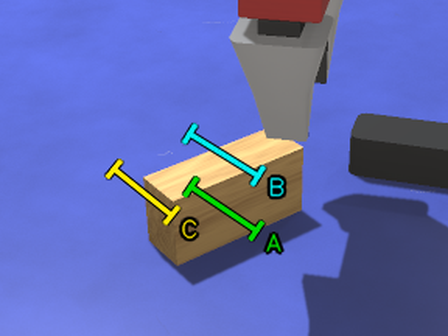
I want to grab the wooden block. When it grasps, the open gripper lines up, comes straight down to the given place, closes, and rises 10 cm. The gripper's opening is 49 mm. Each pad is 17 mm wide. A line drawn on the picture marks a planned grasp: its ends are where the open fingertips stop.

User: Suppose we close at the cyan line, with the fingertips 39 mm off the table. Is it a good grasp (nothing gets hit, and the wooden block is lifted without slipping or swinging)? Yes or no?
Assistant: No
